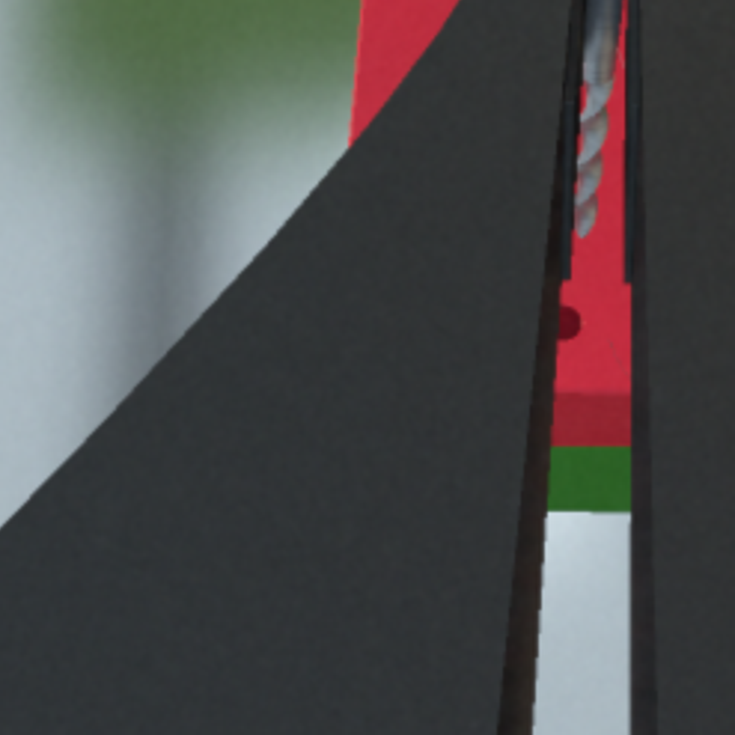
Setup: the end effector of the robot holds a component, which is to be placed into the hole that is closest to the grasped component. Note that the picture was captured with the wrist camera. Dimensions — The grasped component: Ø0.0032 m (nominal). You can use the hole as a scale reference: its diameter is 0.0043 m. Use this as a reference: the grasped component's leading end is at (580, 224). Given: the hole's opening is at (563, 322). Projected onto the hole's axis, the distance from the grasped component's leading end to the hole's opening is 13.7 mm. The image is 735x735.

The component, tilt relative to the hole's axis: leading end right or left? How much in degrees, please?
Left, 2°
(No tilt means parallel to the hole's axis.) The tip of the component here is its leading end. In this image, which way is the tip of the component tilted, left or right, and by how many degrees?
Left, 2 degrees
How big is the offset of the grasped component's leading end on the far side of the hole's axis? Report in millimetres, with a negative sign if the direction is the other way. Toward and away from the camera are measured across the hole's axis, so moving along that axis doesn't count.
4.4
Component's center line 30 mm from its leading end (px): (598, 62)
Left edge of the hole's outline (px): (543, 321)
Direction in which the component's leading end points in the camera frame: [-0.01, 0.60, 0.80]
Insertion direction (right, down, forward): [0.03, 0.62, 0.78]
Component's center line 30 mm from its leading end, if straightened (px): (584, 56)
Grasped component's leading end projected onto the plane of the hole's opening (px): (579, 286)
